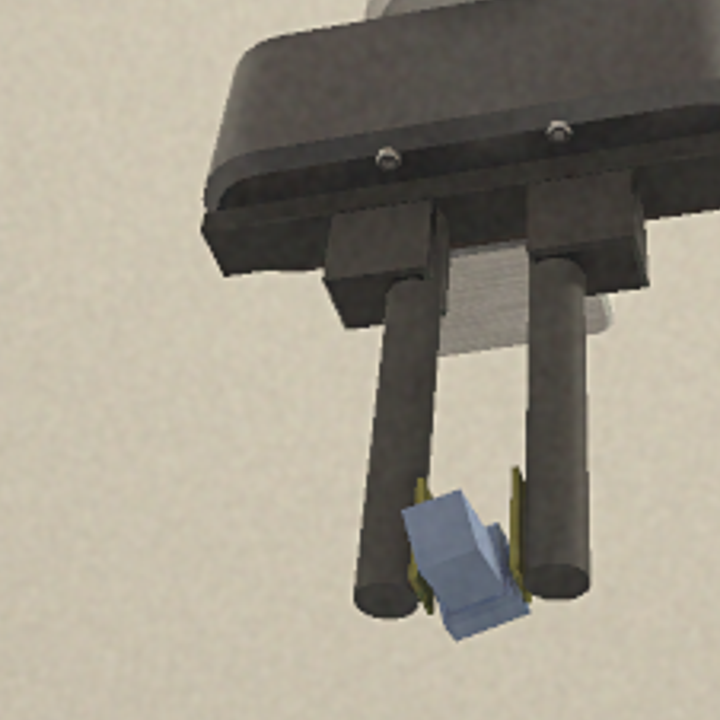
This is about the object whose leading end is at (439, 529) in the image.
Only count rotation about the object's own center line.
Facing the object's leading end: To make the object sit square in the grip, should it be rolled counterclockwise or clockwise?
clockwise
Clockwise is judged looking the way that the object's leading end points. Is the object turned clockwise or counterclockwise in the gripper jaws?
clockwise
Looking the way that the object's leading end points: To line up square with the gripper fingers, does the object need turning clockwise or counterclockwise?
counterclockwise
